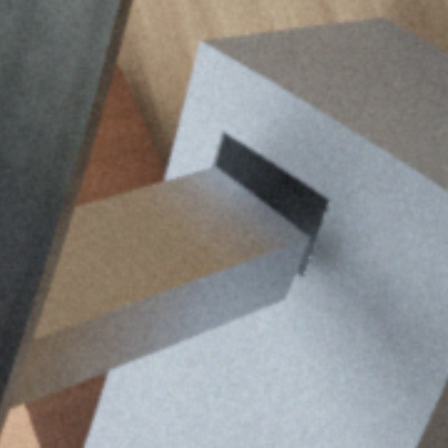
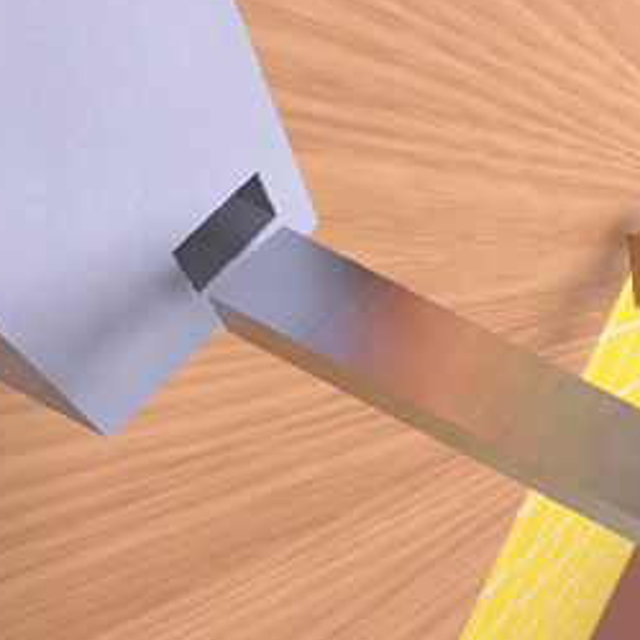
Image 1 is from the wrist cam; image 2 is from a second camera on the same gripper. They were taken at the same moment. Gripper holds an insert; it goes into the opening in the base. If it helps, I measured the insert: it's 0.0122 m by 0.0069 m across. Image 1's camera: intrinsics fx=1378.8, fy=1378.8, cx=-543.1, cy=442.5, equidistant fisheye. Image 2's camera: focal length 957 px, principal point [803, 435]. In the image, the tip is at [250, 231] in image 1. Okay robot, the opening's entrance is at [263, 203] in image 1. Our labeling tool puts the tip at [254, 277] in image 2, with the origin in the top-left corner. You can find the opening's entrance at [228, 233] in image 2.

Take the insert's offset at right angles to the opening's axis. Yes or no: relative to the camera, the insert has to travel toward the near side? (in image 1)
No
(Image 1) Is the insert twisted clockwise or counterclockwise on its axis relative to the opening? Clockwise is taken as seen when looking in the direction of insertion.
Clockwise
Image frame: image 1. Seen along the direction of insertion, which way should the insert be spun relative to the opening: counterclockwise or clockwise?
It should be spun counterclockwise.
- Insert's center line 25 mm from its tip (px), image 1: [69, 295]
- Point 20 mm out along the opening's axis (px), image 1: [132, 240]
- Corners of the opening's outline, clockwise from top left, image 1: [223, 132], [328, 200], [302, 277], [202, 206]
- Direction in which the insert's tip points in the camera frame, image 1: [0.92, -0.29, 0.27]
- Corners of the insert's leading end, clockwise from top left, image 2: [206, 294], [283, 224], [297, 262], [226, 330]
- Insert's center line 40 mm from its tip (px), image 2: [556, 433]
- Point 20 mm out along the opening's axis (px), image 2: [377, 312]
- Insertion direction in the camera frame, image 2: [-0.88, -0.47, 0.01]
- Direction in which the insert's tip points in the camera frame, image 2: [-0.89, -0.45, 0.04]
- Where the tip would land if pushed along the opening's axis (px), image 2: [208, 252]
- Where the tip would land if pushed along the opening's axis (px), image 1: [287, 220]
